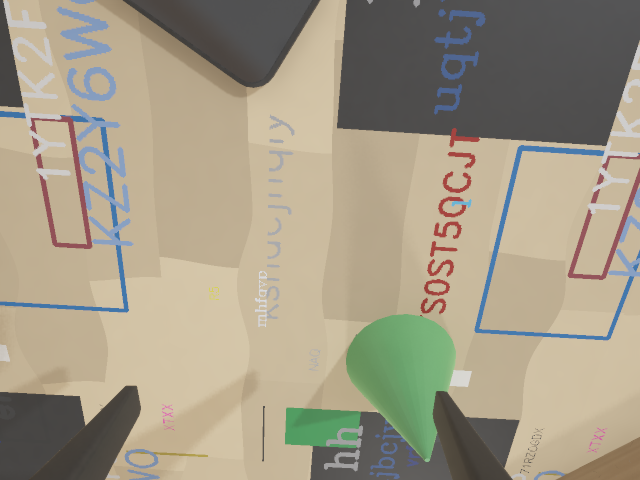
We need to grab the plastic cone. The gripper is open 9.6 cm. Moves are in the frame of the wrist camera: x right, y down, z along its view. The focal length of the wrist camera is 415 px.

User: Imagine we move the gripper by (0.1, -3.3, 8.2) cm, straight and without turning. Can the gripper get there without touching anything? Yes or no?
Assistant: No

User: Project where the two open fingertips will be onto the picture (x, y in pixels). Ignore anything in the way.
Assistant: (208, 275) and (392, 278)
